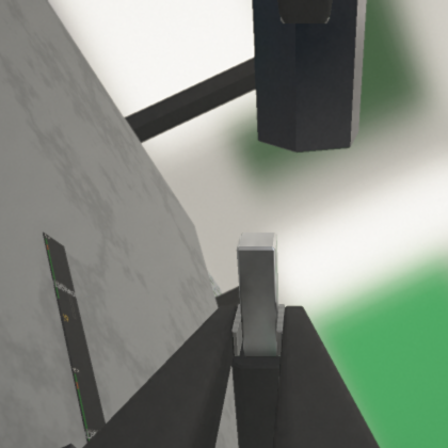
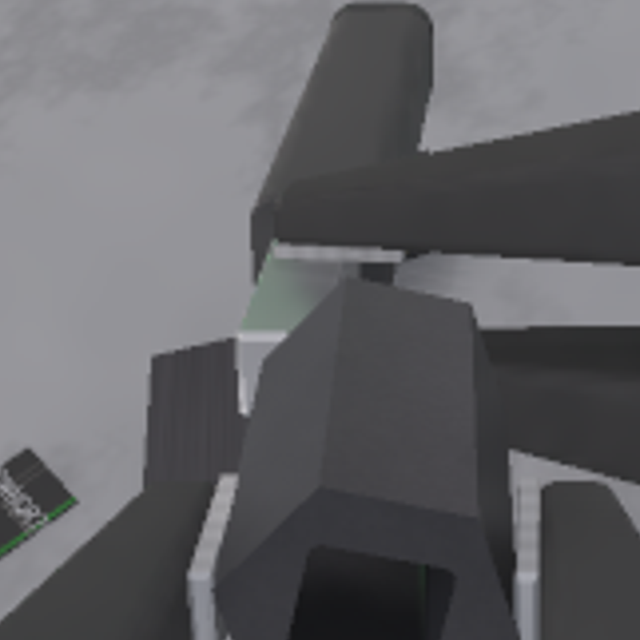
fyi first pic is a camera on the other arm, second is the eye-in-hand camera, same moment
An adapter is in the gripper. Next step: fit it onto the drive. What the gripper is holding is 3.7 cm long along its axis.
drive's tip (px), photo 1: [257, 239]
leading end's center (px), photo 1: [309, 137]
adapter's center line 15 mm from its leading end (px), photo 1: [310, 57]
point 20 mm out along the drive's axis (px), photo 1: [253, 160]
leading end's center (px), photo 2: [385, 385]
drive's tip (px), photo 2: [283, 378]
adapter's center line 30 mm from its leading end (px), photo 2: [372, 568]
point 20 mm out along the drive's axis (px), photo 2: [255, 471]
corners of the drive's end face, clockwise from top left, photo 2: [241, 341], [322, 341], [325, 414], [245, 414]
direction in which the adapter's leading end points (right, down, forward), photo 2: [-0.07, -0.39, 0.92]
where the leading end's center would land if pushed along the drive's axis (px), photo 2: [407, 262]
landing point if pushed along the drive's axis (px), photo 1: [308, 263]

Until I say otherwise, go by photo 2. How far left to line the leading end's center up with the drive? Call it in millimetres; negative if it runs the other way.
9.2

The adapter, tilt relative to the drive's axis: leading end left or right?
left

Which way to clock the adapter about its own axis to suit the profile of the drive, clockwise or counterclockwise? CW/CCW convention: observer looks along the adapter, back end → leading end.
counterclockwise

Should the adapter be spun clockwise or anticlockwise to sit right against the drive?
anticlockwise

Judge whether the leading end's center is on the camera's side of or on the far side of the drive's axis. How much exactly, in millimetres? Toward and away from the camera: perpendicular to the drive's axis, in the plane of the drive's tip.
camera's side, 15.5 mm

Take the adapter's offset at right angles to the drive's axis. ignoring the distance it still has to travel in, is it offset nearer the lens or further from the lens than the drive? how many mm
nearer the lens, 15.5 mm
